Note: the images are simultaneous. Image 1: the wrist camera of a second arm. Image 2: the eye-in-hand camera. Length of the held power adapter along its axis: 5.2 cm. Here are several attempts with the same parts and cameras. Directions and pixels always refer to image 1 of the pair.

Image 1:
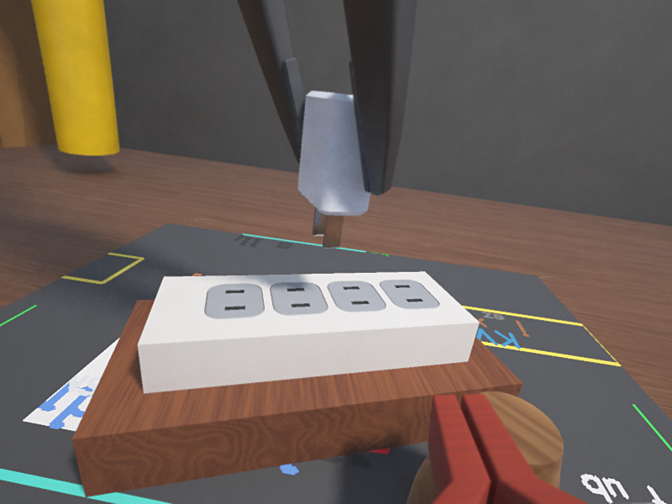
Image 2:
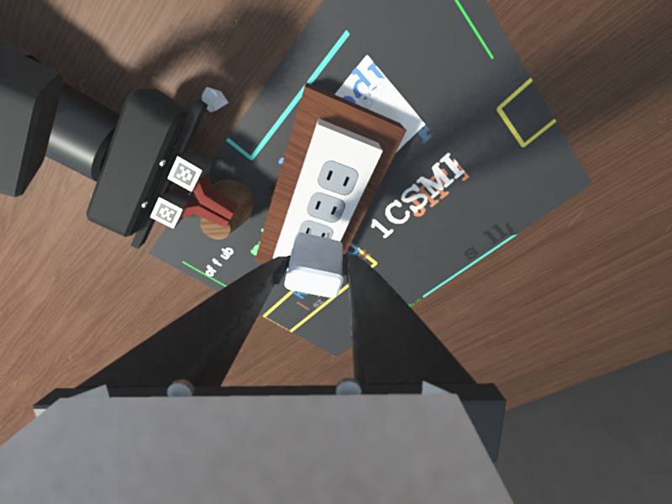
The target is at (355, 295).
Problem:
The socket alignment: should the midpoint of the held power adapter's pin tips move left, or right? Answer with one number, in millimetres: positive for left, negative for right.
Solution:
-14.8

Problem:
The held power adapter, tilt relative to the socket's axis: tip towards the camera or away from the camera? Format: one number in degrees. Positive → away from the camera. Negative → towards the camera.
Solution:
1

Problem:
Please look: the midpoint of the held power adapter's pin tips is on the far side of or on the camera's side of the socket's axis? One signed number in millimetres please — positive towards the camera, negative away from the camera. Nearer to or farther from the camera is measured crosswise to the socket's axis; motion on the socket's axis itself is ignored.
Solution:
7.1

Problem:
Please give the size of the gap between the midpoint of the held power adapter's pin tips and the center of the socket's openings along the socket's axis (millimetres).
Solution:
25.5 mm

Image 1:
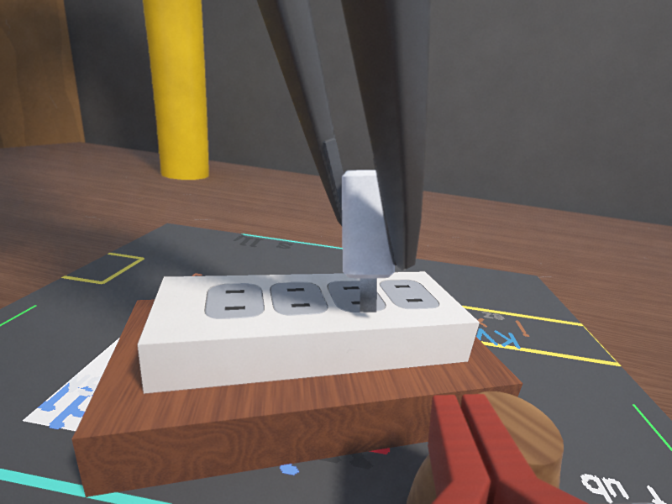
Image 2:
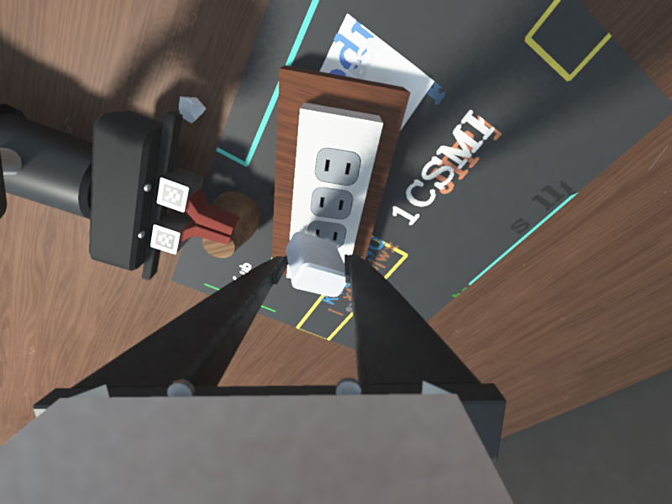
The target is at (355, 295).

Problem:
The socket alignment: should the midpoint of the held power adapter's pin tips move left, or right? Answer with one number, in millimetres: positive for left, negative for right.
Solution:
5.9

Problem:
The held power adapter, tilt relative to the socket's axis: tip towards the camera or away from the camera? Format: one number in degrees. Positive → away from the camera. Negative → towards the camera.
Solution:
-12

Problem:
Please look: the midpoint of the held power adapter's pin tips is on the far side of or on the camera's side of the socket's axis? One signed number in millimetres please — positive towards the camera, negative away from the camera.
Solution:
11.9

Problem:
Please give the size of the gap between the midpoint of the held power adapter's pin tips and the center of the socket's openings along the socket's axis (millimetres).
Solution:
1.9 mm

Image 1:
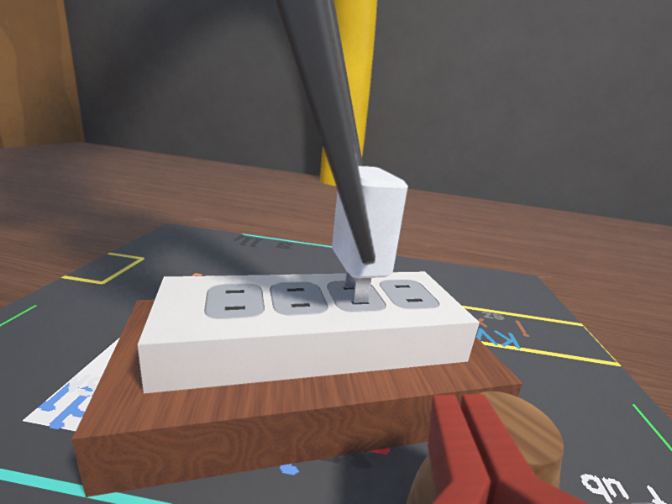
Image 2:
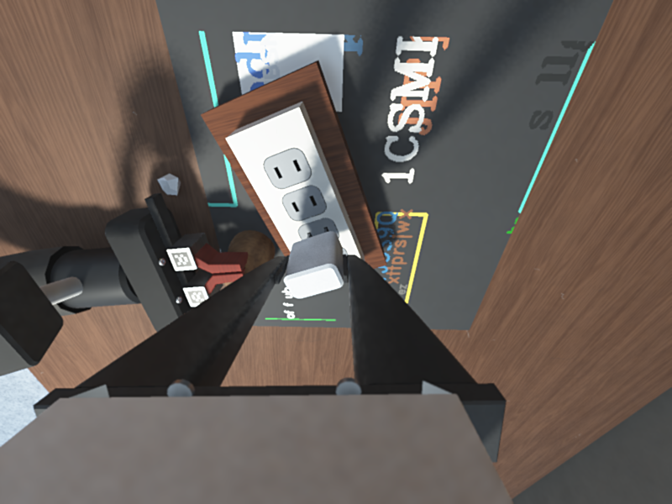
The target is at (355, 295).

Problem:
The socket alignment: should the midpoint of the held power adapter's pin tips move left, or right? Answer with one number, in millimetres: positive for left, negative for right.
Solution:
0.0

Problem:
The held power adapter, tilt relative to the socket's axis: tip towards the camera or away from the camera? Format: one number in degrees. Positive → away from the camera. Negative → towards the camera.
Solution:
0

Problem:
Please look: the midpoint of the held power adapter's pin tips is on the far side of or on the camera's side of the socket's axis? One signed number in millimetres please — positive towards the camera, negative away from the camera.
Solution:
0.0

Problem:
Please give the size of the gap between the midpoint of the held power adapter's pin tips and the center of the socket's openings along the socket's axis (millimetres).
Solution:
0.2 mm

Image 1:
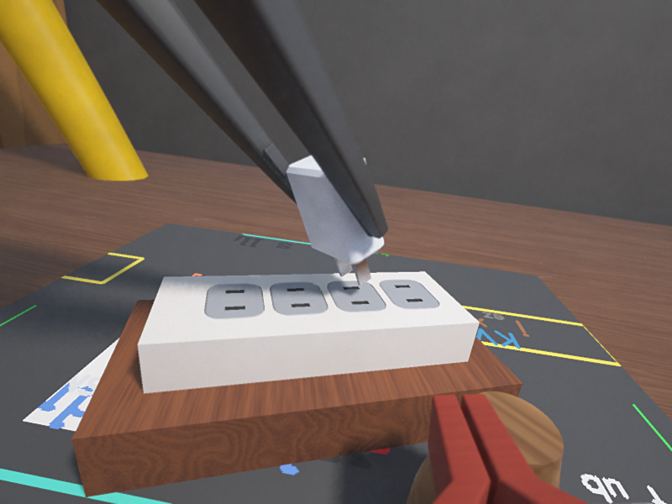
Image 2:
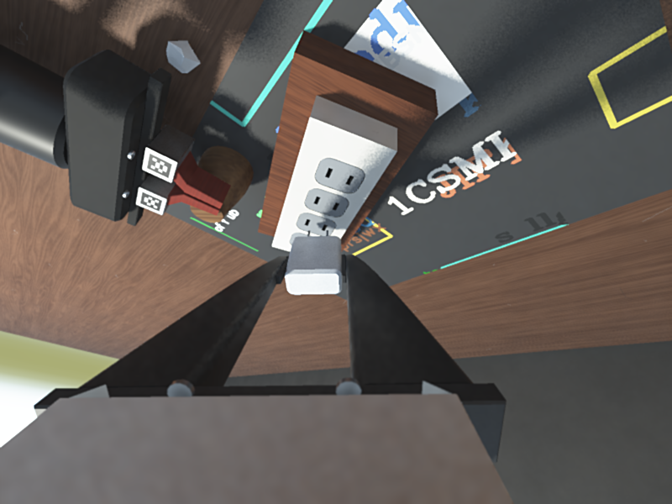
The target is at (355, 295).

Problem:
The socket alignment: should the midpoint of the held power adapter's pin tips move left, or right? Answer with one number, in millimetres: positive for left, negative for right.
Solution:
-1.1

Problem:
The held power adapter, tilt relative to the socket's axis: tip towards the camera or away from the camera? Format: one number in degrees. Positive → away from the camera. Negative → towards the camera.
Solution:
9

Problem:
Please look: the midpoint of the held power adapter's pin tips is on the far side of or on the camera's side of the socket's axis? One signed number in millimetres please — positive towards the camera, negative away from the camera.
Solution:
-2.9

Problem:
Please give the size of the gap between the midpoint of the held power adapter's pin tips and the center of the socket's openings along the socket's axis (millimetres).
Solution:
6.7 mm
